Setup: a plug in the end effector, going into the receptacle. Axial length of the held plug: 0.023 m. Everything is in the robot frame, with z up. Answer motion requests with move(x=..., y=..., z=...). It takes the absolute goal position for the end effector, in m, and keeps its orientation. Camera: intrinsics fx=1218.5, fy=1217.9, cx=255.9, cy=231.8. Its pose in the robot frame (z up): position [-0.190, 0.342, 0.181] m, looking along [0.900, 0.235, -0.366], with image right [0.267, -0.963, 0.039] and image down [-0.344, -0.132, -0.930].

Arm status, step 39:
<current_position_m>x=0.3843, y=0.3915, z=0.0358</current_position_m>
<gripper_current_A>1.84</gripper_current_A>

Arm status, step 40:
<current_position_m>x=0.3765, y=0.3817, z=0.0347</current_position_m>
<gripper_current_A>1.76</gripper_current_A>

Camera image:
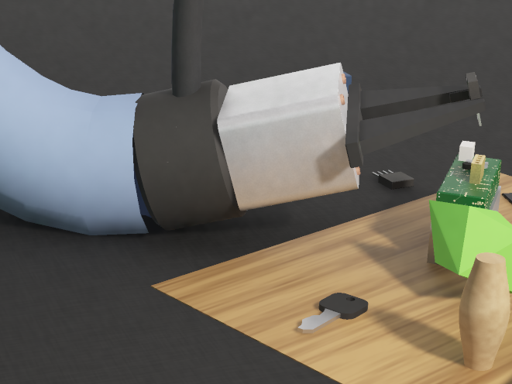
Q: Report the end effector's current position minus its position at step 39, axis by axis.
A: x=-0.0078, y=-0.0098, z=-0.0011
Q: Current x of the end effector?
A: 0.3765
